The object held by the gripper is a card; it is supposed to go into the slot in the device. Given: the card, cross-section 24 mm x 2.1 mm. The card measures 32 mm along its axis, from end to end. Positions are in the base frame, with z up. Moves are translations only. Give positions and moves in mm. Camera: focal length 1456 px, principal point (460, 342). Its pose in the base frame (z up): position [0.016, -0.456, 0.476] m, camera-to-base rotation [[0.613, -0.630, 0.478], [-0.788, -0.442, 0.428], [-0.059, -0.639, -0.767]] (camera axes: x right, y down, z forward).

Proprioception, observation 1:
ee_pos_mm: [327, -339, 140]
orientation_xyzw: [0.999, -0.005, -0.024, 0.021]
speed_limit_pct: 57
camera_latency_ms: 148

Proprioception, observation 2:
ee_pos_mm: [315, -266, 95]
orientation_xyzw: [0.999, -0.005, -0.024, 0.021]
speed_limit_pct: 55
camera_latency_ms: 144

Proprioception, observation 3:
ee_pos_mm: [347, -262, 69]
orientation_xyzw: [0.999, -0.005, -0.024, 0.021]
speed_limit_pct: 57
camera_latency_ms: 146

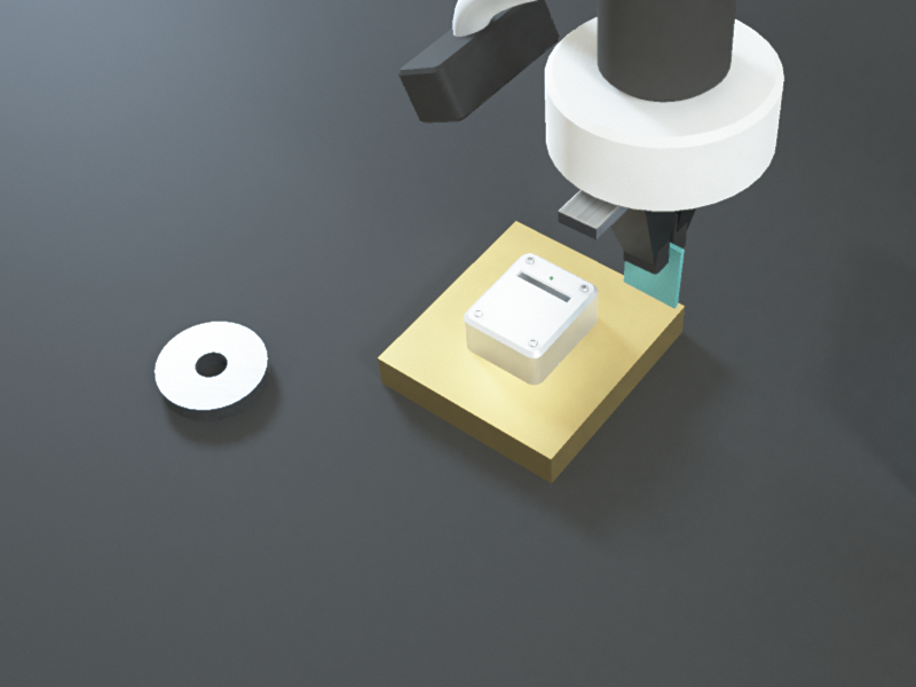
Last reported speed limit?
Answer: 57%

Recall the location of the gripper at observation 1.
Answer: [327, -339, 140]

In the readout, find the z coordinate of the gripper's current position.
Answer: 69
